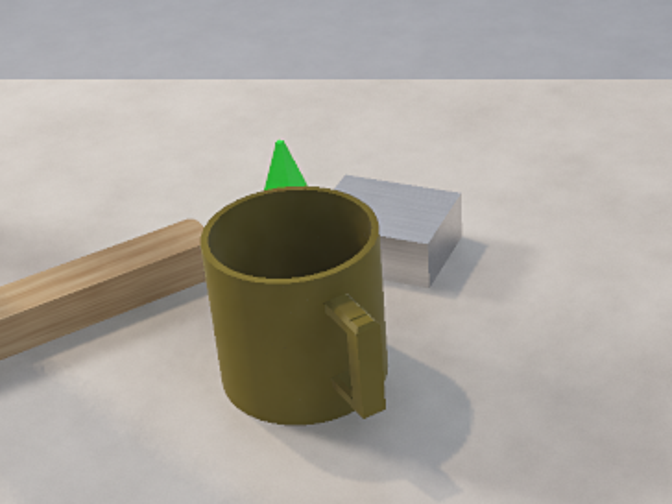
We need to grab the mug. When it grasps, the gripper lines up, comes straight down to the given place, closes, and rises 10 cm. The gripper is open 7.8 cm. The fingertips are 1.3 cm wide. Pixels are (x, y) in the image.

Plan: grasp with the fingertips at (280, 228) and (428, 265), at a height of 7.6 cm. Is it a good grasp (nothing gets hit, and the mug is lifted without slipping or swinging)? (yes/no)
yes
